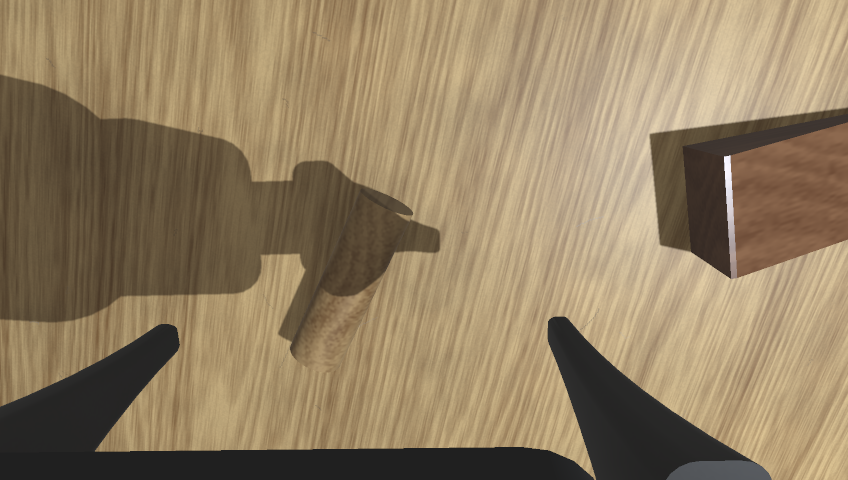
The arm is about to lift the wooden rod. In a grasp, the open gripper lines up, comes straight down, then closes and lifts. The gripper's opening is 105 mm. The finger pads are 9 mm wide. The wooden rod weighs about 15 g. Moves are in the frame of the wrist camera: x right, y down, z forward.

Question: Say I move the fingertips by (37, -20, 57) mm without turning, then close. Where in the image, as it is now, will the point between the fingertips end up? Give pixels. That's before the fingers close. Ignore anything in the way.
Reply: (473, 257)

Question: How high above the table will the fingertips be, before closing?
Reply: 7 mm

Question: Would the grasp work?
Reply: No.
